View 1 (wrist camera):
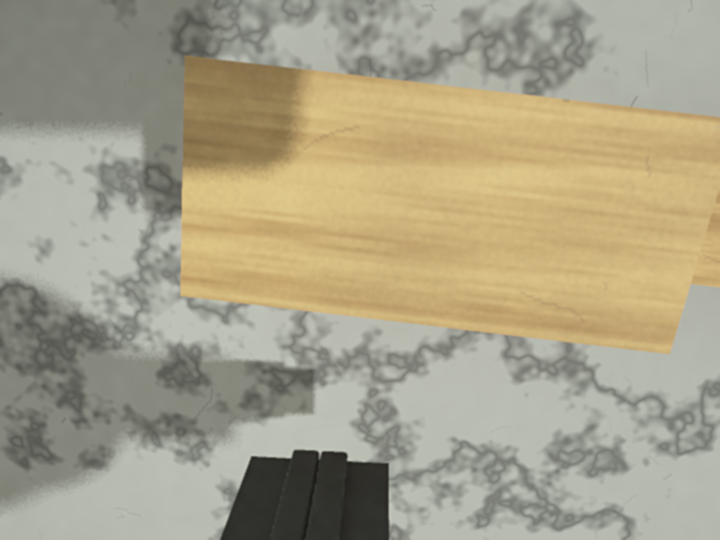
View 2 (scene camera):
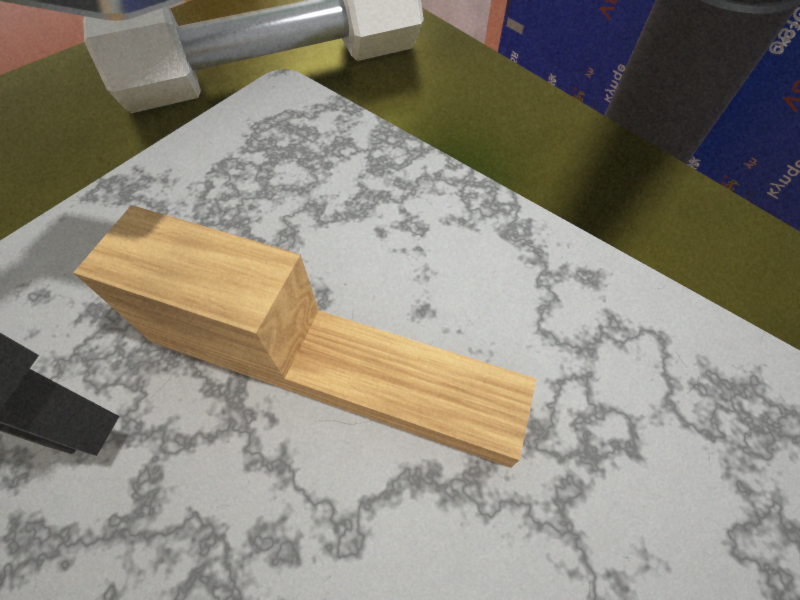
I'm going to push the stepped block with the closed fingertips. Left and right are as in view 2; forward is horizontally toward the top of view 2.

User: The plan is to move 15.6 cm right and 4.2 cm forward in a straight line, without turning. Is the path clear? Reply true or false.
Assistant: false
